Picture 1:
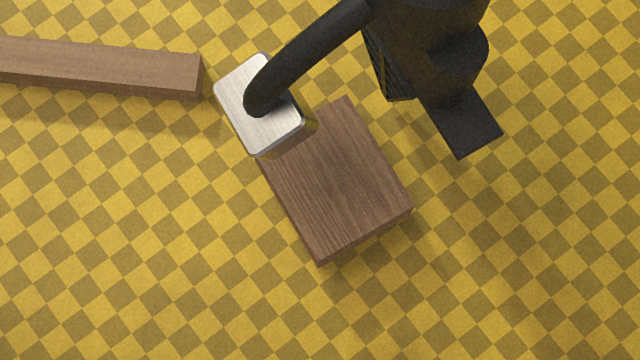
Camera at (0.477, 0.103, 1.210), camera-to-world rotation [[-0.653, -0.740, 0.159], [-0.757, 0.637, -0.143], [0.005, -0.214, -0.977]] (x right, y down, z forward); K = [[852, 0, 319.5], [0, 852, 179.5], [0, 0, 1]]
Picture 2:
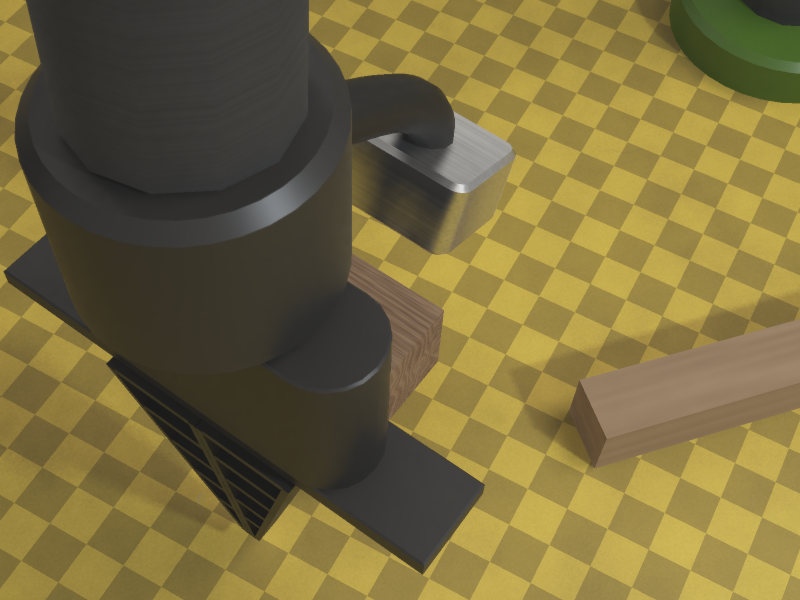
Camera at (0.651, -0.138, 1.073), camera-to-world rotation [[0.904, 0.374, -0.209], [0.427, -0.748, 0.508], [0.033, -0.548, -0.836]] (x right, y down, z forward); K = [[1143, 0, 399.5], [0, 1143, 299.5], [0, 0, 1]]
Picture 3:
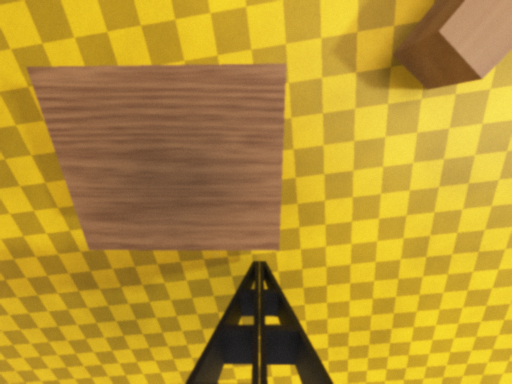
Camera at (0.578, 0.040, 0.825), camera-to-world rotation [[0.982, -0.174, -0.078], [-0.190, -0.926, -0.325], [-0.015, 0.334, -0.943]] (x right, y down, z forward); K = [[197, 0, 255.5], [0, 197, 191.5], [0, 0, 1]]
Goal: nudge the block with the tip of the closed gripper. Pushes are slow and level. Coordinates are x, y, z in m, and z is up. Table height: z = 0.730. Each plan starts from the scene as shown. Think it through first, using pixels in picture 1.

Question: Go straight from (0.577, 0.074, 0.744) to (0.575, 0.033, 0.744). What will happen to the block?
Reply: Center of mass: (332, 182)
Path: (236, 193) to (295, 149)
Looking along the push, its line passes 0.028 m left of the center of mass.
Pushing on the left turns it clockwise.
Answer: It slides, and turns clockwise by about 25° (seen from above).

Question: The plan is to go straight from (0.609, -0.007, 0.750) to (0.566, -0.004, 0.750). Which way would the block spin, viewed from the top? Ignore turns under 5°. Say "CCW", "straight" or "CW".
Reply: Center of mass: (332, 182)
Path: (310, 59) to (357, 117)
Looking along the push, its line passes 0.033 m left of the center of mass.
Pushing on the left turns it clockwise.
Answer: CW
